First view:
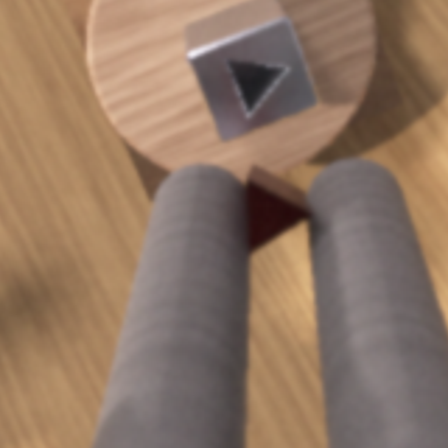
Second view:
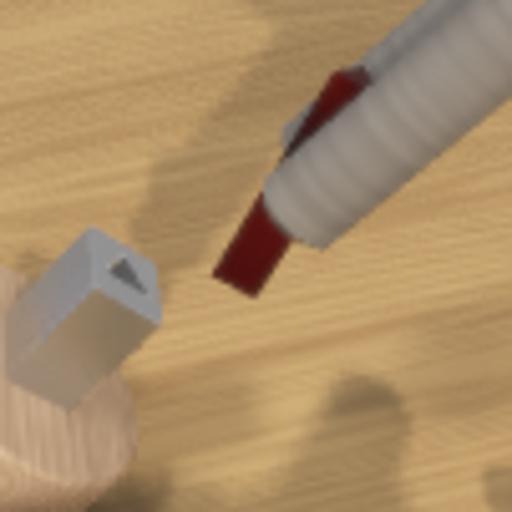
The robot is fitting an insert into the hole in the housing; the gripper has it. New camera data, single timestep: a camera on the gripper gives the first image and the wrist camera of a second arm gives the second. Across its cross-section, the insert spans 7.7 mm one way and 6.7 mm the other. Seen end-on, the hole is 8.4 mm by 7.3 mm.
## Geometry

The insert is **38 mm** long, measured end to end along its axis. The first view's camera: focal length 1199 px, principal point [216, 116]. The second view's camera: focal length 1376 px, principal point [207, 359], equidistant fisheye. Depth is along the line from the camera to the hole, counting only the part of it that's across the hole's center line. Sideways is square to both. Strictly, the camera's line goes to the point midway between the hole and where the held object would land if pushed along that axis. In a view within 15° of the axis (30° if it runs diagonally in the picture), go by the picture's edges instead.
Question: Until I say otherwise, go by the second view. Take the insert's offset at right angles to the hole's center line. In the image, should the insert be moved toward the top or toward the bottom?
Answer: Top
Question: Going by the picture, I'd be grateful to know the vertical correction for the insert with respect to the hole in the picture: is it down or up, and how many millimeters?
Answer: Up, 12 mm
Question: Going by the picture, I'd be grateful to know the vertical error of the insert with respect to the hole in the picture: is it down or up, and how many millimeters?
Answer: Down, 12 mm
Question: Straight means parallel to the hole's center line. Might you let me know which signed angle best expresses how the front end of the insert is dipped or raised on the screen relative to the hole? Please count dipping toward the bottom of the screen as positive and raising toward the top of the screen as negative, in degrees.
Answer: +13°
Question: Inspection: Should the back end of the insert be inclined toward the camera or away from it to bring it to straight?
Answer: The back end should be inclined 8° away from the camera.
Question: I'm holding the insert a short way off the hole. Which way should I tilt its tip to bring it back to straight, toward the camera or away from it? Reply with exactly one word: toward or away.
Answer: toward
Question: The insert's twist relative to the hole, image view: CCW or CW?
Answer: CW
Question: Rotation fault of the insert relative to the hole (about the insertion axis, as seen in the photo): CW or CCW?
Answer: CW
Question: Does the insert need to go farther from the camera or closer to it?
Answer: Closer to the camera, by 4 mm.
